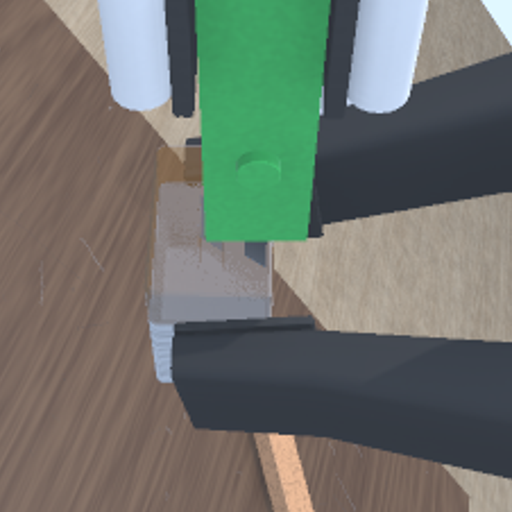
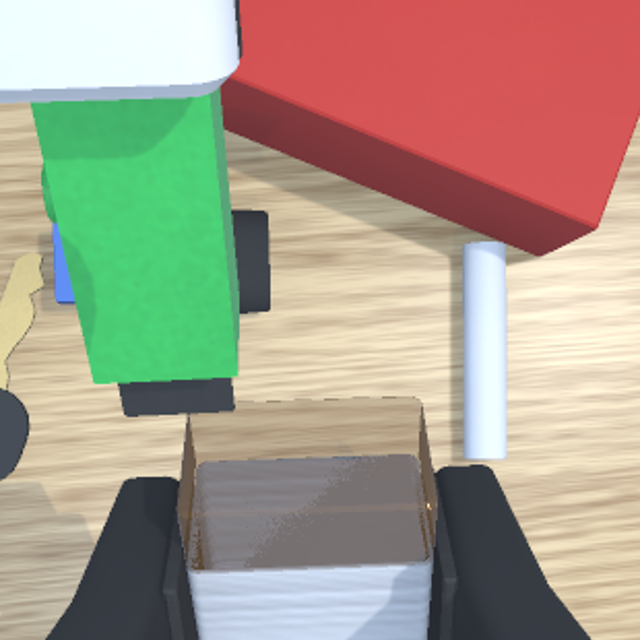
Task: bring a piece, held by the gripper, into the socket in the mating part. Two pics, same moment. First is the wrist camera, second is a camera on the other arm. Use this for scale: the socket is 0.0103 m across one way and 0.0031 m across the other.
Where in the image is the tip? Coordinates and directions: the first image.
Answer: [254, 235]
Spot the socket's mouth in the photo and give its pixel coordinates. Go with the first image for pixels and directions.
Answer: [211, 216]
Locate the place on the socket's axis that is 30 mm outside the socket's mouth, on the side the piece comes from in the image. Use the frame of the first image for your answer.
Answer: [205, 41]
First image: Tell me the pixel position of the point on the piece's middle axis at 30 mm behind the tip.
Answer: [259, 39]
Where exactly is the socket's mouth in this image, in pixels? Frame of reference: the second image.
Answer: [306, 450]
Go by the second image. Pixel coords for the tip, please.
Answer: [180, 405]
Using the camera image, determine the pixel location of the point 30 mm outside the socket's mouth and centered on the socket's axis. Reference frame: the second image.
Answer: [291, 138]
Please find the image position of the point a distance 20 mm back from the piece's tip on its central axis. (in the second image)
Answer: [145, 175]
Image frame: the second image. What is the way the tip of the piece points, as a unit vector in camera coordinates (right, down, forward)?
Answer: [0.02, 0.74, 0.67]
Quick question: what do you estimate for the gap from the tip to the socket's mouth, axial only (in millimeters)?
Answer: 10.2 mm
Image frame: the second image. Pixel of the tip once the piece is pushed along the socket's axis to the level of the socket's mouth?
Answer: [194, 495]
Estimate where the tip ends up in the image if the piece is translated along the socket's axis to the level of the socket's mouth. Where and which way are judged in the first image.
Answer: [253, 284]
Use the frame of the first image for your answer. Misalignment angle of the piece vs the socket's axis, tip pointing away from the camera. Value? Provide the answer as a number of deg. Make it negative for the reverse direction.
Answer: 0
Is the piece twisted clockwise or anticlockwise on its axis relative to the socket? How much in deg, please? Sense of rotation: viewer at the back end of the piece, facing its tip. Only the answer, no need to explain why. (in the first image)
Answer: anticlockwise, 1°
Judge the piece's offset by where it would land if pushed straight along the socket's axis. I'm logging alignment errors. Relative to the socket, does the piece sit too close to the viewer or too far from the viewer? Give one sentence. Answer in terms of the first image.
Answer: It sits too close to the viewer.
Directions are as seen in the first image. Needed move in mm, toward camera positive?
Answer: -10.0 mm
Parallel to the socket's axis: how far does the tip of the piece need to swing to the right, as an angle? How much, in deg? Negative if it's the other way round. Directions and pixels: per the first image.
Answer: 0
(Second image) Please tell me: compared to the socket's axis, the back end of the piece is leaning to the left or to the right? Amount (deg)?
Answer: 0°
